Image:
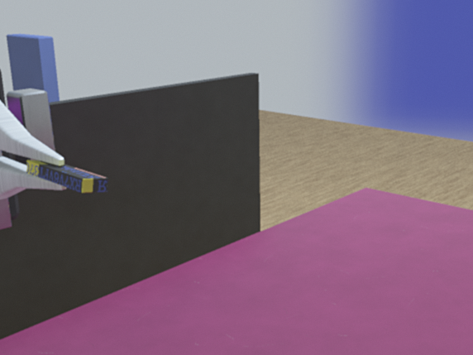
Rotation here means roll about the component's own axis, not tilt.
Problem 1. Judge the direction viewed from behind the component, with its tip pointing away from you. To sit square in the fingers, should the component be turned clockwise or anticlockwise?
Clockwise

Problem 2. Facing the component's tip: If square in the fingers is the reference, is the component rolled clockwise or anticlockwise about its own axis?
Clockwise

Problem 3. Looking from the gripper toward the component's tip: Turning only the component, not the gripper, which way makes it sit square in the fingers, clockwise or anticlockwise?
Clockwise
